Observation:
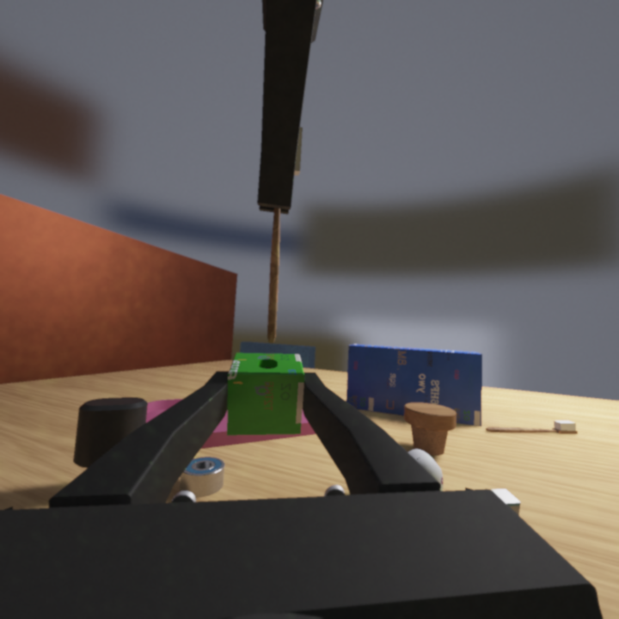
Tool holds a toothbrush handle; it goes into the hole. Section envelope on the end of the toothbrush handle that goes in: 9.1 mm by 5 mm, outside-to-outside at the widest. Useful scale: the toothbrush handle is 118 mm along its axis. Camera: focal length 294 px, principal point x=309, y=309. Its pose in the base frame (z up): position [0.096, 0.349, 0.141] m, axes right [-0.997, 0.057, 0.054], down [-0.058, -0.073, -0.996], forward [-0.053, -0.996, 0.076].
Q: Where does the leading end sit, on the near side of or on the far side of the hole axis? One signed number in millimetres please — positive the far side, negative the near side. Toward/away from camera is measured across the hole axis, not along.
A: 4.8
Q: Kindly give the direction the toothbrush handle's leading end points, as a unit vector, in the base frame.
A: [0.00, -0.26, -0.97]
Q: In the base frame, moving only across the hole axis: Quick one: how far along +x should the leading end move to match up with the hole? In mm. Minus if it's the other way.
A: 1.0
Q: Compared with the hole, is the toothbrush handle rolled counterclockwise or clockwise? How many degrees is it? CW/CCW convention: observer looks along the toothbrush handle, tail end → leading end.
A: Unclear from this view: probably between 26° clockwise and 4° counterclockwise. I'd look again from closer, or from another side.
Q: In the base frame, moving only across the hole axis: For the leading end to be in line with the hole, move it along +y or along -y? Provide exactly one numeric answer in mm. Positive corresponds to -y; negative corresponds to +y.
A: -4.7
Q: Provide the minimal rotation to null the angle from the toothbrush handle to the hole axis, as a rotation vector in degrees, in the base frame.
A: [0, 0, 0]
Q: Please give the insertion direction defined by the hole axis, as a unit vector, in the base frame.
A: [0.00, -0.26, -0.97]
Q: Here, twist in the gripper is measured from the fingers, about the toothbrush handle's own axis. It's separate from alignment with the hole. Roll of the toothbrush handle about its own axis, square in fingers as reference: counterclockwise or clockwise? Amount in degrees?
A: Hard to tell from this view: somewhere between 13° clockwise and 18° counterclockwise. I'd look again from closer, or from another side.
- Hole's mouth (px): x=267, y=363
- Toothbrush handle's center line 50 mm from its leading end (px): x=275, y=256
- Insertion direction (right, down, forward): [-0.07, 0.98, 0.18]
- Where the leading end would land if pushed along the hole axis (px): x=270, y=360
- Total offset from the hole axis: 4.9 mm
